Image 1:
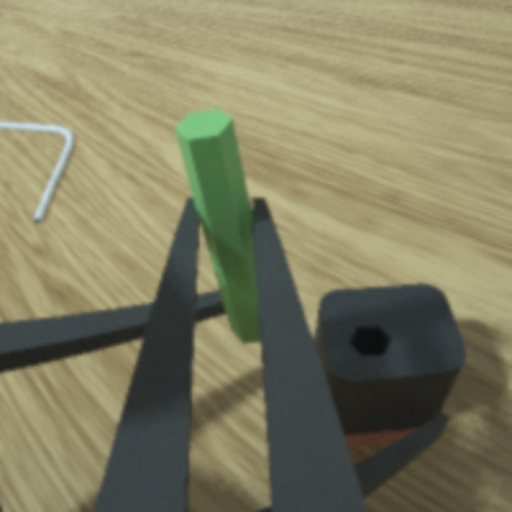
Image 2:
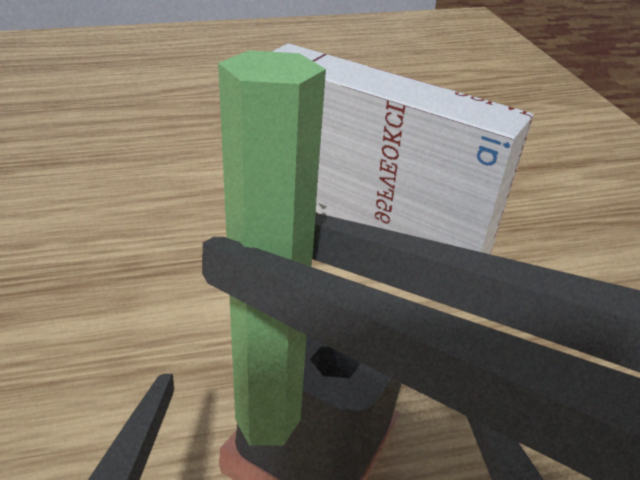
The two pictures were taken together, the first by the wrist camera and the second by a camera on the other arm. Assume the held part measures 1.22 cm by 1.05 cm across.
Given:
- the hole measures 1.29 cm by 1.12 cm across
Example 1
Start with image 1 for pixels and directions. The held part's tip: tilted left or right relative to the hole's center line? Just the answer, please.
right
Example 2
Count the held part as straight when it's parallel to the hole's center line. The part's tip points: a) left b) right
b
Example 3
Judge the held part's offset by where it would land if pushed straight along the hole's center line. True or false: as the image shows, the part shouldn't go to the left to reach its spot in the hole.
True
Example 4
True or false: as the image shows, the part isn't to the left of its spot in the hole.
False
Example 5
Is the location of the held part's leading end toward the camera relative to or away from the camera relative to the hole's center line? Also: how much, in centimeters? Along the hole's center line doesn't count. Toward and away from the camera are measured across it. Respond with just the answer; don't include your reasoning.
toward, 0.8 cm
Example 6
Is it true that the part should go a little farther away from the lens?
Yes
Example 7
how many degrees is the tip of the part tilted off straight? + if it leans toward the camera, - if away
-2°
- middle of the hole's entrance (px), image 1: (370, 340)
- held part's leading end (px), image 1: (253, 327)
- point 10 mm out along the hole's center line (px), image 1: (375, 319)
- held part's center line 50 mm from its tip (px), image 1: (218, 186)
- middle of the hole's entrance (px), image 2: (335, 361)
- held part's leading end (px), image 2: (267, 419)
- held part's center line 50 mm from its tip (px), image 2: (270, 190)
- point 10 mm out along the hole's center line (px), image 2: (341, 329)
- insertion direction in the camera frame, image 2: [-0.15, 0.88, 0.46]
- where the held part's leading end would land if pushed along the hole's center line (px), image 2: (262, 455)
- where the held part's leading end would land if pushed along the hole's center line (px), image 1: (252, 348)
